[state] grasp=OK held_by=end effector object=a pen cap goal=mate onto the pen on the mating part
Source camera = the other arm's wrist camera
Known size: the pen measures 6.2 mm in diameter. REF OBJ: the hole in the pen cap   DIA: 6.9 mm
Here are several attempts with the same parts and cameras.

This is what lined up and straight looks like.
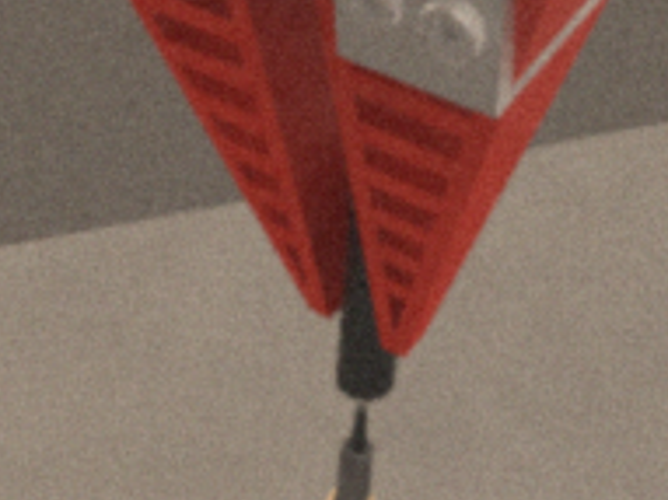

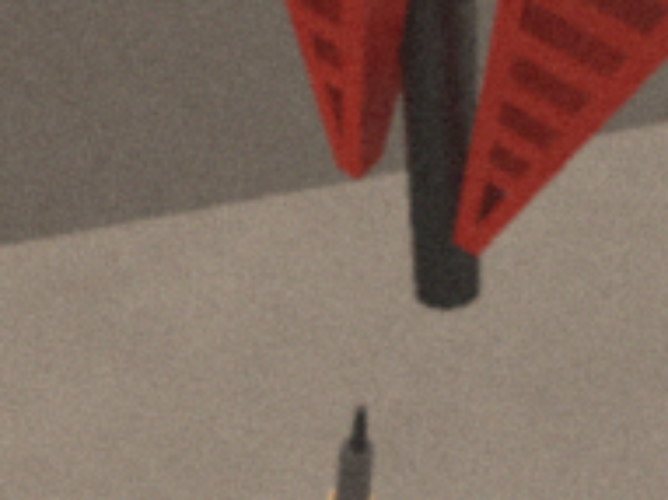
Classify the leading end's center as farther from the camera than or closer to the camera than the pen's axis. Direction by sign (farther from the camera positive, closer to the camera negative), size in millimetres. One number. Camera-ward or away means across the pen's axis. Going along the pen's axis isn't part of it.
-2
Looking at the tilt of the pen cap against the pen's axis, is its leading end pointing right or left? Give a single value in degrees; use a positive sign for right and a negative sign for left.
10
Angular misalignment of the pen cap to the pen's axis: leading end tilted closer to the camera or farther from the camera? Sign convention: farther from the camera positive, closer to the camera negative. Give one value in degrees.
-5
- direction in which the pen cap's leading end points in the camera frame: [0.13, 0.72, 0.68]
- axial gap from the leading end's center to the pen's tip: 27 mm
